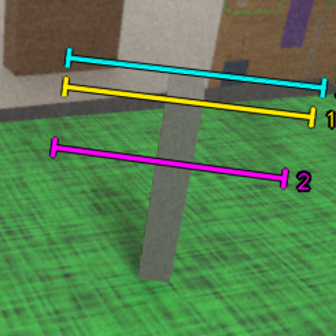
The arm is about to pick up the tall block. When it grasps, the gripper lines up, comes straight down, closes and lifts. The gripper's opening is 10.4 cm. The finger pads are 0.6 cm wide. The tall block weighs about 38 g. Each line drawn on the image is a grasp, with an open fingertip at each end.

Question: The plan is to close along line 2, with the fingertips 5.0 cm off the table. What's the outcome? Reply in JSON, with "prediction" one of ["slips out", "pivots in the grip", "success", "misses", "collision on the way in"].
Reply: {"prediction": "success"}
